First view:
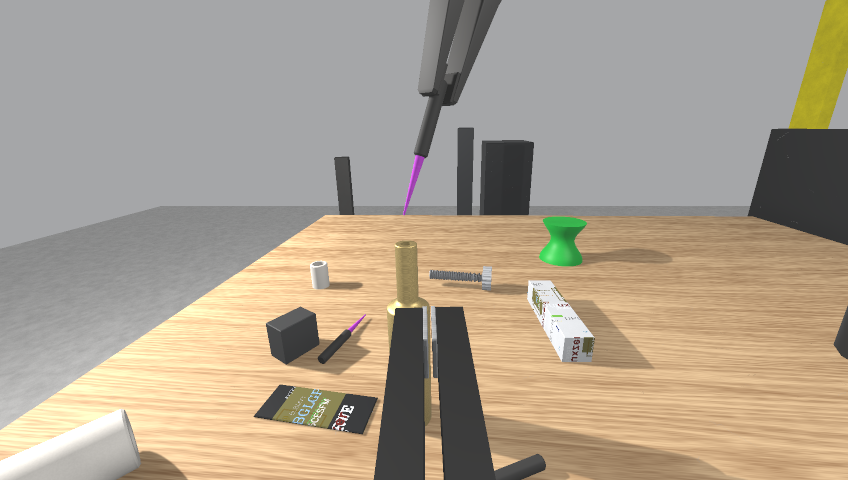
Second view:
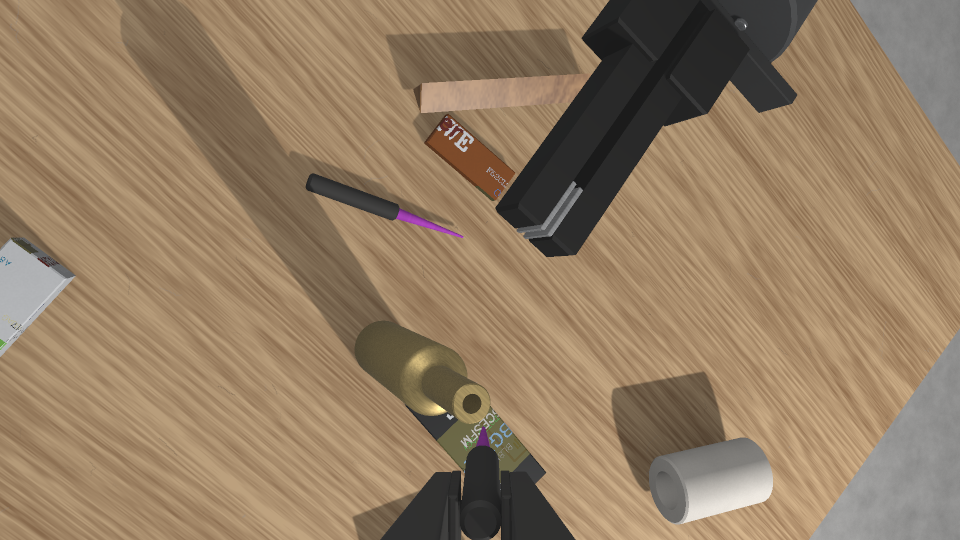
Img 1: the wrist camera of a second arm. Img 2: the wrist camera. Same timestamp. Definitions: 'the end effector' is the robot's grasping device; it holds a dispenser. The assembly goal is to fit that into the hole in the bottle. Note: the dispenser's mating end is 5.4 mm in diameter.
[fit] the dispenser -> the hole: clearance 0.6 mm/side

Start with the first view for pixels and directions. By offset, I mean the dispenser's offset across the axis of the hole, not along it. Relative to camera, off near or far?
Far
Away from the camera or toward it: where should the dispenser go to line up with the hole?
Toward it
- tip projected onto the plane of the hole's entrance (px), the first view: (404, 241)
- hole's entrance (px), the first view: (405, 243)
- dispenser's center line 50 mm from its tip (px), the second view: (481, 478)
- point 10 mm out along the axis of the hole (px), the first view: (405, 227)
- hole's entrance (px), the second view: (471, 403)
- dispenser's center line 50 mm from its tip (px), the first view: (427, 130)
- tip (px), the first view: (403, 215)
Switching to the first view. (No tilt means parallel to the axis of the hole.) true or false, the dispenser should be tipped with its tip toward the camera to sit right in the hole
false
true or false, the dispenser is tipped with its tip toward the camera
true
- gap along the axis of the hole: 16 mm
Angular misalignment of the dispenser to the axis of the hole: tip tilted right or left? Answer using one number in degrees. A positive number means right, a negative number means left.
-18
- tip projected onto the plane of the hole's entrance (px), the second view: (465, 415)
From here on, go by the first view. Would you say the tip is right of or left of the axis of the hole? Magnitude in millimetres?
left, 1 mm
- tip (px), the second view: (483, 427)
